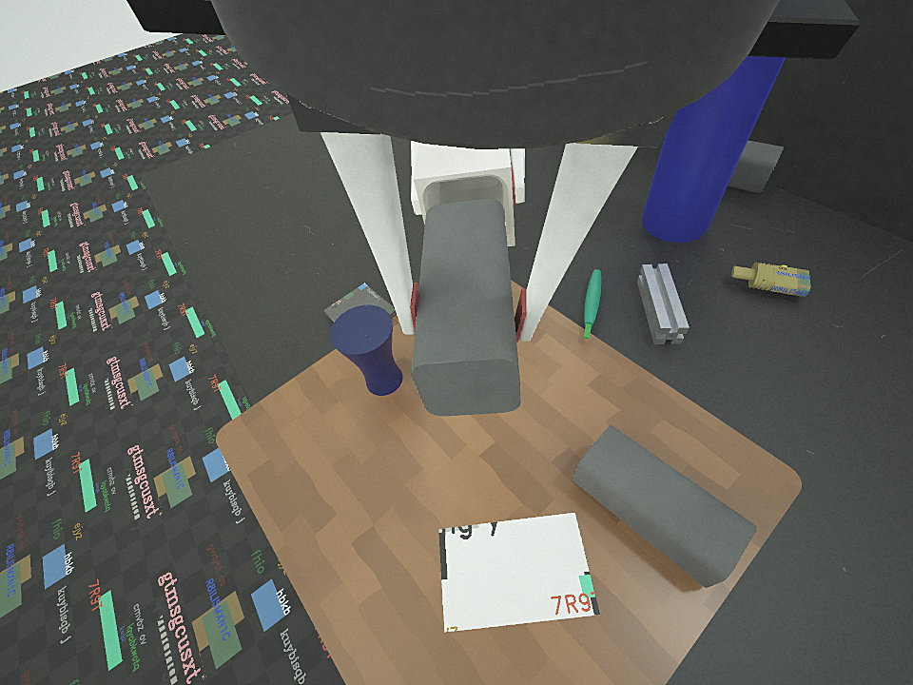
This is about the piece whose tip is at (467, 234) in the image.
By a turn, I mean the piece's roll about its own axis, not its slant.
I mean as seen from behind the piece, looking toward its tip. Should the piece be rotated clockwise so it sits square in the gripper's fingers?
Yes
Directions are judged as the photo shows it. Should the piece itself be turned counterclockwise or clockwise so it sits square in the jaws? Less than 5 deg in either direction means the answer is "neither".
Clockwise
